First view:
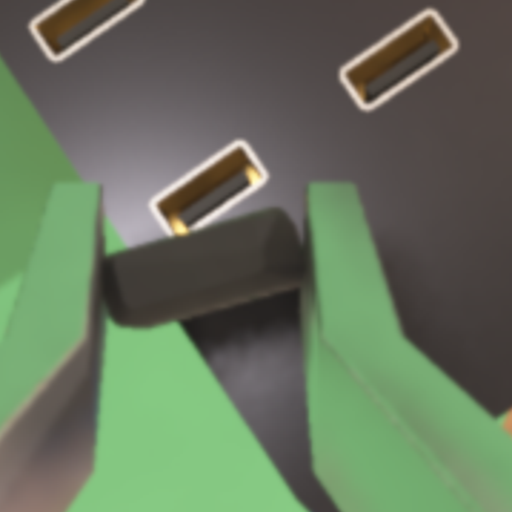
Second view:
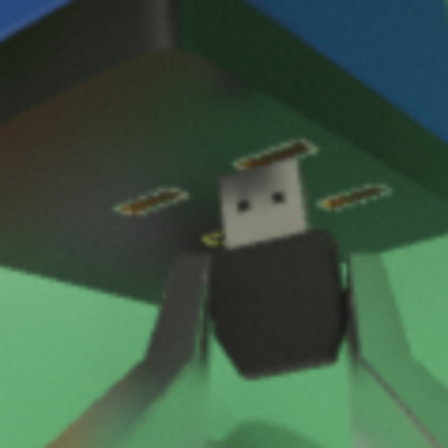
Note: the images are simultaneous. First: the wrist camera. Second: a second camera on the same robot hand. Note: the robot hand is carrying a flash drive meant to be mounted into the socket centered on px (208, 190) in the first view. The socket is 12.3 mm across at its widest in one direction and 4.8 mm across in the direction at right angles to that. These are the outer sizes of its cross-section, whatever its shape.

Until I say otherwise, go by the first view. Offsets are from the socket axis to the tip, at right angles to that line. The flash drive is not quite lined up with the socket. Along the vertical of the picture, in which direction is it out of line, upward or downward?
Downward
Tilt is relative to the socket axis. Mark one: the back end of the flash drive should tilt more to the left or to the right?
right
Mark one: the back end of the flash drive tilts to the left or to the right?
left
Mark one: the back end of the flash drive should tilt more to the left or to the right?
right
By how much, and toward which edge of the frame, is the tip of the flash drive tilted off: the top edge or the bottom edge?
2° toward the top edge
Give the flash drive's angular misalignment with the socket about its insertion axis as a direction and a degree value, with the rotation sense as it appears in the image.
clockwise 19 deg
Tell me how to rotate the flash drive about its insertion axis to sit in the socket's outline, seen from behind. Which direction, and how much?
Counterclockwise, 19 degrees
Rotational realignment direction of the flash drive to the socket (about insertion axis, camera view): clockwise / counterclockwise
counterclockwise
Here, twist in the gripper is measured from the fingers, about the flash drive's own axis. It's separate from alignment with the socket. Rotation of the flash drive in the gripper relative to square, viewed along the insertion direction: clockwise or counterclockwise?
Counterclockwise
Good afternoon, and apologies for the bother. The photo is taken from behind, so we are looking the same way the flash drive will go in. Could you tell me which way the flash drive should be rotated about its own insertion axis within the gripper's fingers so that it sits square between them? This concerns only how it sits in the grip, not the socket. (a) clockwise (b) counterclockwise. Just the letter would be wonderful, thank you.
a
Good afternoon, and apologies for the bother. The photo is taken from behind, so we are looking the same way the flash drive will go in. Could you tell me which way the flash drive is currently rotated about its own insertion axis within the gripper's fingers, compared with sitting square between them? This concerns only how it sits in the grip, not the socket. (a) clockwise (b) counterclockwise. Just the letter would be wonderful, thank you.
b
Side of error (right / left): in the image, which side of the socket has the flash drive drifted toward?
Right
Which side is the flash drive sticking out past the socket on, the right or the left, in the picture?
right
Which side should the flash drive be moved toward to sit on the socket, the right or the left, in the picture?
left
